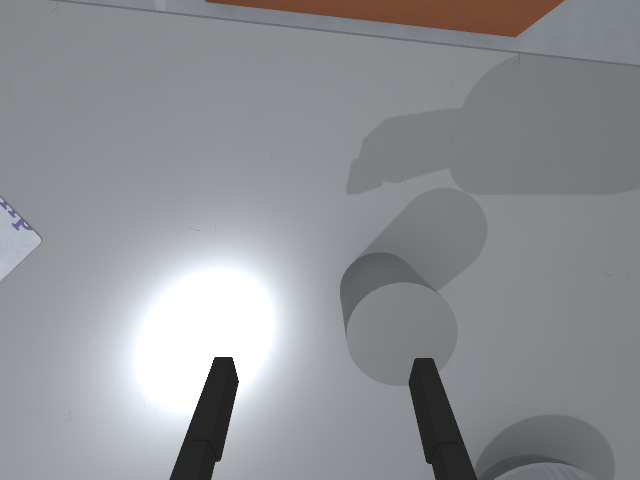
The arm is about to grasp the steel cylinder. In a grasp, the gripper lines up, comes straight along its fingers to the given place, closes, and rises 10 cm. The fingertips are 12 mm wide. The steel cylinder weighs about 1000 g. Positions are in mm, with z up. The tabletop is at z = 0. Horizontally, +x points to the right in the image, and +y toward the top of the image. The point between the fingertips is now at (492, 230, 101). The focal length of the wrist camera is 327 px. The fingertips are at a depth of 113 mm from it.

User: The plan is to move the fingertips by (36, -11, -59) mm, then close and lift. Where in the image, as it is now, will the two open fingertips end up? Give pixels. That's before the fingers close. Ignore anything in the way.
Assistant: (335, 325) and (449, 326)

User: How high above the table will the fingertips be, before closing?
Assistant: 42 mm

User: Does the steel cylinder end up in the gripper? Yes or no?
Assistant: Yes
